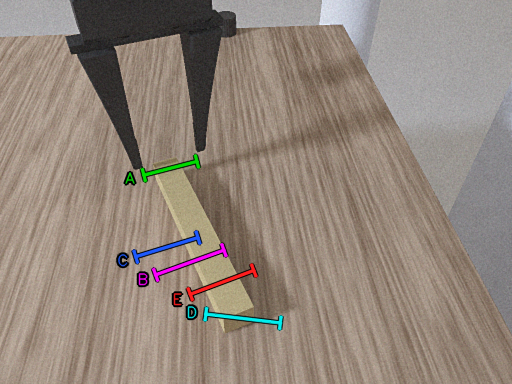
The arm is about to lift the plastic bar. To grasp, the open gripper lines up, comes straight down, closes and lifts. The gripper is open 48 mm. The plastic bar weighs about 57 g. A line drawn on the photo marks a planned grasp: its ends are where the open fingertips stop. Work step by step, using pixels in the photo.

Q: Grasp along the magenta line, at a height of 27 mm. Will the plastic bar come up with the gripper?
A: Open fingertips: [155, 274] and [223, 250]
Way in: clear.
Between the pads: nothing. They close 8 mm short of it.
Answer: No
